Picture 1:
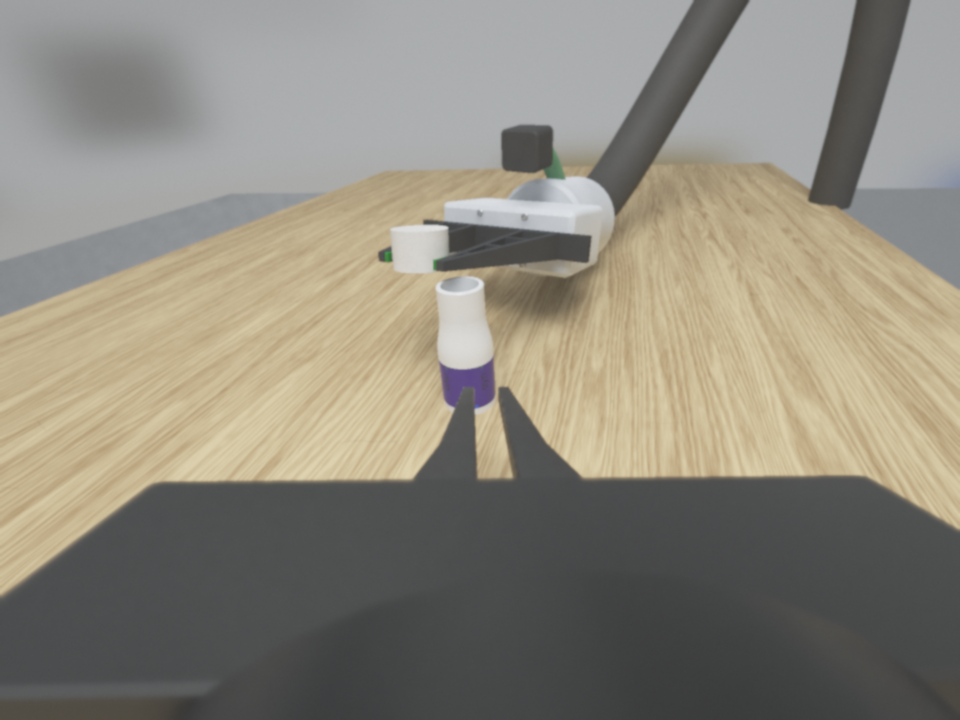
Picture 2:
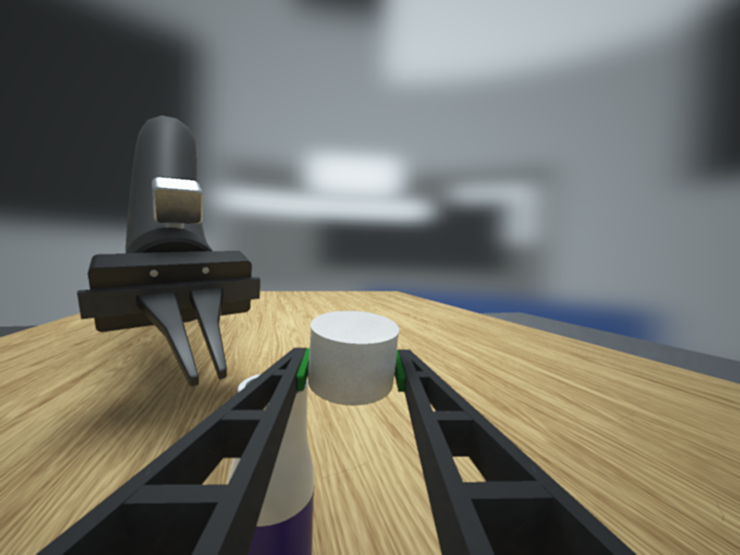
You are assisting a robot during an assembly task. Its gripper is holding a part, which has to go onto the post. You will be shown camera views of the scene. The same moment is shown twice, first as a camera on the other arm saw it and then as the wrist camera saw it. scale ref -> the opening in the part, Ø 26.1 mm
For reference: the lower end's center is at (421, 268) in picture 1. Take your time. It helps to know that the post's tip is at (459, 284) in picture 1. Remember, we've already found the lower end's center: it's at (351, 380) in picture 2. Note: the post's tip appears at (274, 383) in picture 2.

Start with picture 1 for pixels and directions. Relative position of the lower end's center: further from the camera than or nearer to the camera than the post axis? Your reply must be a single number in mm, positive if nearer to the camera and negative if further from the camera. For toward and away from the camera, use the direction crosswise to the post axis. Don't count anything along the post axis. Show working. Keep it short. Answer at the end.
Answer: Picture 1: lower end at (421, 268), post at (459, 284)
Picture 2: lower end at (351, 380), post at (274, 383)
Let g be the gap along the axis, d the offset away from picture 1's camera, and s the offset to the right in picture 1
s ≈ -18.5 mm
In picture 1 it looks 10.5 mm out along the axis: 0.93 g + 0.36 d + 0.02 s = 10.5
In picture 2 it looks -1.1 mm out along the axis: 0.93 g - 0.33 d - 0.15 s = -1.1
Solving: g = 3.4 mm, d = 21.4 mm
Final answer: -21.4

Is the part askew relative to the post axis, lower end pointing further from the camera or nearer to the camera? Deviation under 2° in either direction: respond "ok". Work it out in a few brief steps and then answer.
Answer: If it were straight, the part would be seen about 71° from end-on
It's seen about 79° from end-on
Its rear end leans 79 - 71 = 8° further from the camera, so its lower end points nearer to the camera
Final answer: nearer

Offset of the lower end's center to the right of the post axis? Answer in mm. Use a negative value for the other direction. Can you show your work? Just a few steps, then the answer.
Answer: Lower end at (421, 268), post at (459, 284)
Gap along the axis ≈ 3.3 mm
Pushed straight on, it lands at (422, 274)
Its miss has a component of 35.6 px to the left
Scale that way ≈ 1.92 px/mm
Offset = 35.6 / 1.92 = 18.5 mm
Final answer: -18.5

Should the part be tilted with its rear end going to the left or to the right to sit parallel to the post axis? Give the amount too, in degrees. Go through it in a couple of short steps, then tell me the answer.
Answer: Lower end at (421, 268)
20 mm back along its center line: (419, 229)
If it were straight, that would be at (416, 230)
The difference has a component of 2.4 px to the right
At about 1.94 px/mm, that's 2.4 / 1.94 = 1.2 mm
Its rear end leans asin(1.2 / 20) = 3° that way, so its lower end points to the left
Final answer: 3° left
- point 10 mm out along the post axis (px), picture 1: (457, 265)
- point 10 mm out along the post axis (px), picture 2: (274, 356)
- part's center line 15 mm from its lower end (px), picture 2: (354, 340)
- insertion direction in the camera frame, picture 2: [-0.04, 1.00, 0.04]
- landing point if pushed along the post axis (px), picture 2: (350, 389)

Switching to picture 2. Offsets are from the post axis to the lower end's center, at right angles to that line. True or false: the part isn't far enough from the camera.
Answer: True
